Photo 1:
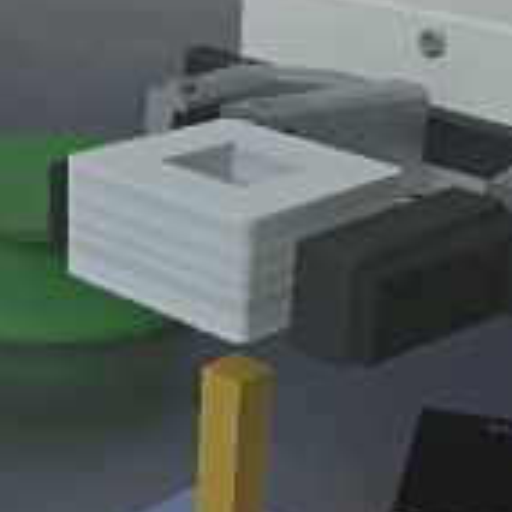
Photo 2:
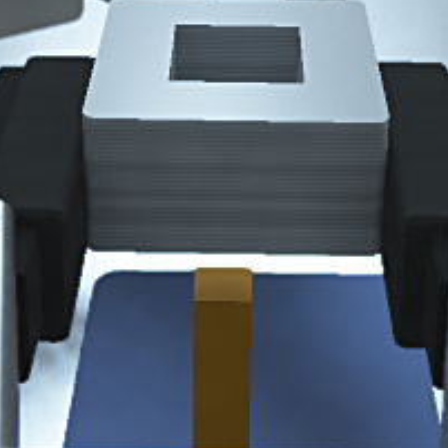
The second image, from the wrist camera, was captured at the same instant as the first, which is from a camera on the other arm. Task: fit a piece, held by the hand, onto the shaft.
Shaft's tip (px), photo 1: [238, 368]
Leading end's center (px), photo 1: [231, 277]
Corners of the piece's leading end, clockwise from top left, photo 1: [62, 272], [224, 221], [395, 282], [240, 347]
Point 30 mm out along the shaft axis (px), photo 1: [251, 139]
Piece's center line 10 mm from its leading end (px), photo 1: [235, 200]
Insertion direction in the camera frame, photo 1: [-0.07, 0.93, 0.37]
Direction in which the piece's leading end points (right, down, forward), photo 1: [-0.07, 0.93, 0.36]
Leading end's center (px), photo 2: [234, 177]
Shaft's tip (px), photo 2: [223, 283]
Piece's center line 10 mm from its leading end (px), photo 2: [236, 93]
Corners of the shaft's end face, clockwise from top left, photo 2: [195, 266], [252, 267], [252, 301], [193, 300]
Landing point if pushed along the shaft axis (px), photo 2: [233, 278]
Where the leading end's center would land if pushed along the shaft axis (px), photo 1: [226, 367]
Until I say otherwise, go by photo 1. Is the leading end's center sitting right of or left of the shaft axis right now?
Left
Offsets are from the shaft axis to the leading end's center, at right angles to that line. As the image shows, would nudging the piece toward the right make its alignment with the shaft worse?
No
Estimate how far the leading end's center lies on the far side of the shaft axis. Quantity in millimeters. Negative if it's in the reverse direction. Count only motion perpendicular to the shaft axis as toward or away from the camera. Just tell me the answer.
-0.1
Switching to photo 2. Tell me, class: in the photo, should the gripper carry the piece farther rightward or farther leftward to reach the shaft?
It should carry it farther leftward.
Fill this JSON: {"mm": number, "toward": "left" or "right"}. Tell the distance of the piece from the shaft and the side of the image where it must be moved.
{"mm": 1.1, "toward": "left"}
